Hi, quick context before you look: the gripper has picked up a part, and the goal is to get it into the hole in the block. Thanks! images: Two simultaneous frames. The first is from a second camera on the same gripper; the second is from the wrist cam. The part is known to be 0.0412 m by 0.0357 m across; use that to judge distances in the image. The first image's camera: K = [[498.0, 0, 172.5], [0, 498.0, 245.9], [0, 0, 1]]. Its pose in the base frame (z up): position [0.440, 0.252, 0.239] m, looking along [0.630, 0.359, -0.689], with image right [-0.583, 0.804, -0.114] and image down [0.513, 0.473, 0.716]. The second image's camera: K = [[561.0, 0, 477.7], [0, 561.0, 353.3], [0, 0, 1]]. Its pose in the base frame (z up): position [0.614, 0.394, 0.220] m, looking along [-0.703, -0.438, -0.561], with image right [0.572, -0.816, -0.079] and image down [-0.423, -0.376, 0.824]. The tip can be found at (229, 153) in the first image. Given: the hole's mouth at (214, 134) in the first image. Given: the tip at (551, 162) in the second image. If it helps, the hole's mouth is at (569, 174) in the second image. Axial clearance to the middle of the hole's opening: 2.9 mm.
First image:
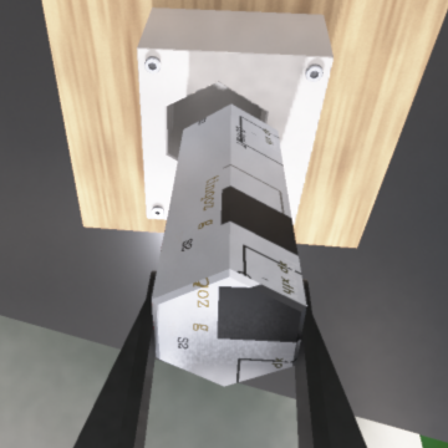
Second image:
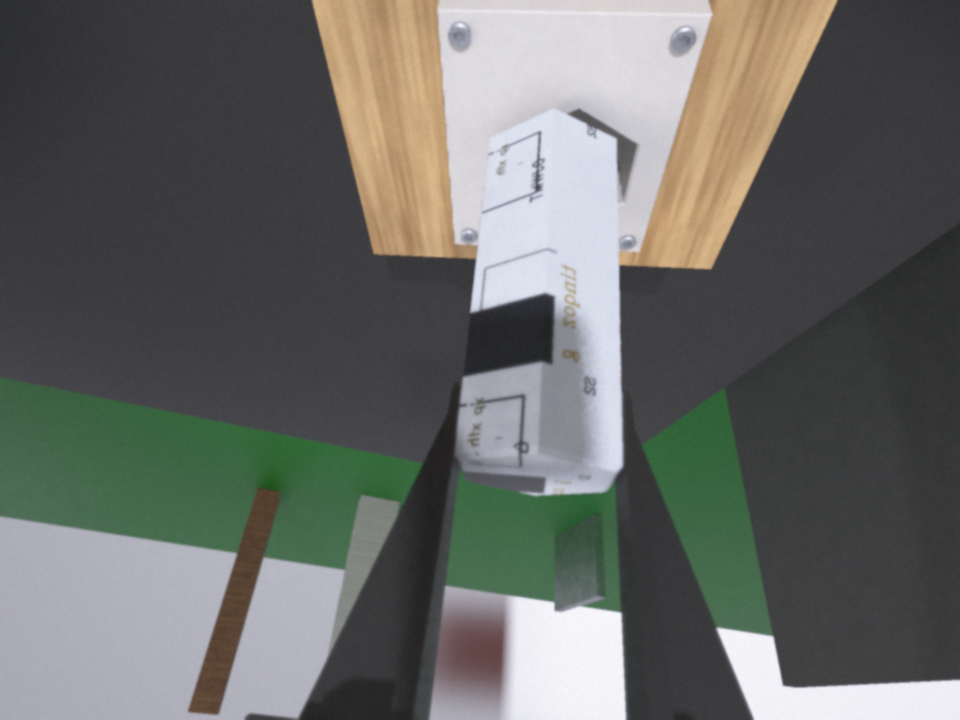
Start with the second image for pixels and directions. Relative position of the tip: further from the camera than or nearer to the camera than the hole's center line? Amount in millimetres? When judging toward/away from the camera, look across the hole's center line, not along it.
nearer, 7.0 mm
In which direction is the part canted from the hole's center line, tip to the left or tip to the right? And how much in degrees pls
right, 2°
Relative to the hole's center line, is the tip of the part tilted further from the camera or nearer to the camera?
nearer
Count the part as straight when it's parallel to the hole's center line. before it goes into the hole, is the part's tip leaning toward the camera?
yes
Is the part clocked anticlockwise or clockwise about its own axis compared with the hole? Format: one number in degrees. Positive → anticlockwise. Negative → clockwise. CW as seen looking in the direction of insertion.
3
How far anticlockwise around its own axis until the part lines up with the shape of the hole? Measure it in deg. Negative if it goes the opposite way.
-3
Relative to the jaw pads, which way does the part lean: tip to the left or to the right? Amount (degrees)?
0°
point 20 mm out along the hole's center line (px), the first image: (211, 165)
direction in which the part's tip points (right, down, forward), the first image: [0.10, -0.61, 0.79]
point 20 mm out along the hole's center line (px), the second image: (570, 217)
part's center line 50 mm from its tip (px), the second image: (544, 303)
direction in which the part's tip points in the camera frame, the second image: [0.09, -0.90, 0.43]
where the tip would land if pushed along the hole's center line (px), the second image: (551, 156)
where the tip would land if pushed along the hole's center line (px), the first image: (229, 148)
